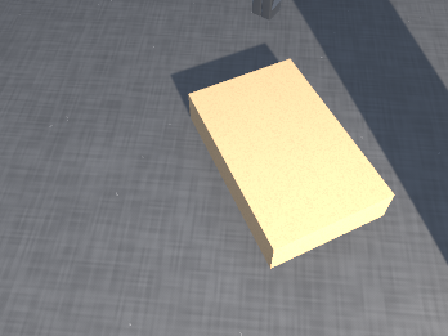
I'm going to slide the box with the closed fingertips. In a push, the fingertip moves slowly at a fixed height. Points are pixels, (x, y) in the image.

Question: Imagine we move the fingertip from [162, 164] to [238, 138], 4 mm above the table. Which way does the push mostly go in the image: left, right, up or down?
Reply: right

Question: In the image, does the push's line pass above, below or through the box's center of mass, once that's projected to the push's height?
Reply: Above it

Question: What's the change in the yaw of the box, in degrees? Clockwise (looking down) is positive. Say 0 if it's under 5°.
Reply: 17
